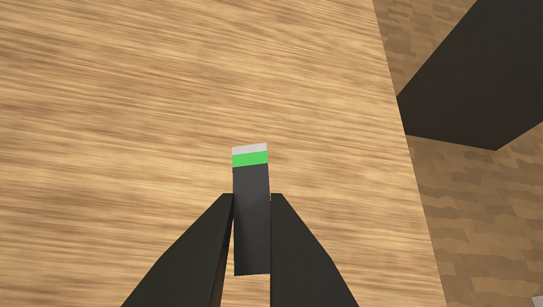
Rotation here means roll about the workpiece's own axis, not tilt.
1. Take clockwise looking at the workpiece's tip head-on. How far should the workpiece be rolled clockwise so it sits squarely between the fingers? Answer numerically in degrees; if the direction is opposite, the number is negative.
-10
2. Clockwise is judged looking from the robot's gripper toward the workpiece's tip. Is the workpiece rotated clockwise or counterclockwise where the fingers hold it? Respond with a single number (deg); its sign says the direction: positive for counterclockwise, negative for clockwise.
10
